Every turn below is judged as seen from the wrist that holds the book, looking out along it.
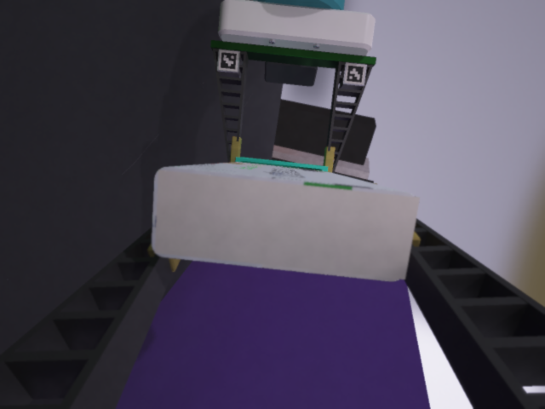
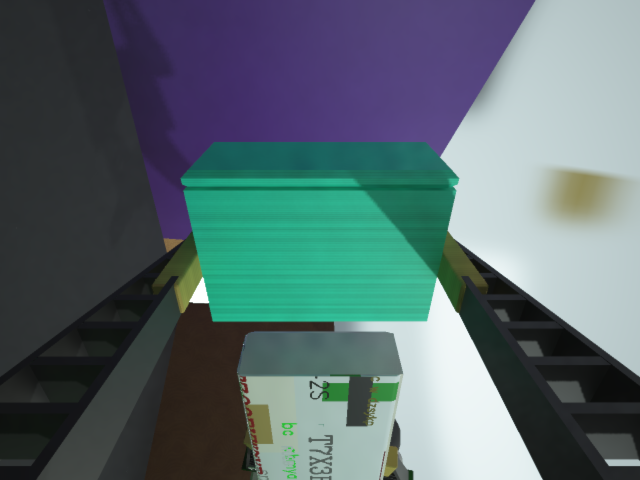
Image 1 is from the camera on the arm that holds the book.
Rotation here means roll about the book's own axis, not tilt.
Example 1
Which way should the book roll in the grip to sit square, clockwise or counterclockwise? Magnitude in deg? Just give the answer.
9° counterclockwise

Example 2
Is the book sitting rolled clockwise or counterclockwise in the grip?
clockwise
